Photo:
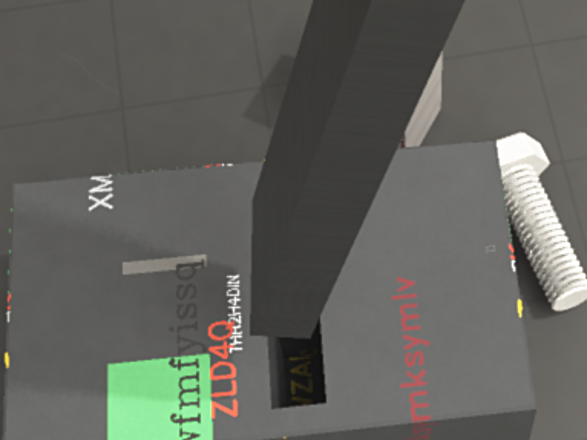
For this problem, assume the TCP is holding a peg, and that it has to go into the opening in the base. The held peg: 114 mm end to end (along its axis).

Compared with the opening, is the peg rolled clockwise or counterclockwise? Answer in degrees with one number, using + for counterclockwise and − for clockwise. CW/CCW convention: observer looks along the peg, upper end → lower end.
-3.7
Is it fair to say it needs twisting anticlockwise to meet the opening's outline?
Yes
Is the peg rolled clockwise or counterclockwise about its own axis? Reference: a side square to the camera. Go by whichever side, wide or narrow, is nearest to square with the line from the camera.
Counterclockwise
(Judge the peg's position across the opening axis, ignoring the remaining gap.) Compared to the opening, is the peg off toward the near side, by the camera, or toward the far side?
Toward the far side, 1.4 mm.
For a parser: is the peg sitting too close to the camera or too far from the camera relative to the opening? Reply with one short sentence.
It is too far from the camera.
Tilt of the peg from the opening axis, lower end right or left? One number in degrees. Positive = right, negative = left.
-14.3
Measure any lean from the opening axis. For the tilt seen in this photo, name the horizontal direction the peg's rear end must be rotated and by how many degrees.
Left, 14.3°
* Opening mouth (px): x=294, y=341
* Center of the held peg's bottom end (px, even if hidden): x=279, y=270
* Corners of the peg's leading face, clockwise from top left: x=258, y=210, x=301, y=213, x=301, y=334, x=256, y=331
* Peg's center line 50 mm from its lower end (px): x=338, y=111
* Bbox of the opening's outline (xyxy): [264, 277, 326, 409]
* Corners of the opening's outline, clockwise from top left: x=264, y=282, x=317, y=277, x=326, y=403, x=271, y=409
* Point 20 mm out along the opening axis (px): x=285, y=299
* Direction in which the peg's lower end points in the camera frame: [-0.29, 0.49, 0.82]
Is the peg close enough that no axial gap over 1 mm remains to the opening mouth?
No
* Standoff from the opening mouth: 28.9 mm
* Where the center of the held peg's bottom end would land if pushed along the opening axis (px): x=293, y=334
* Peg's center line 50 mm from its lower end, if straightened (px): x=244, y=118
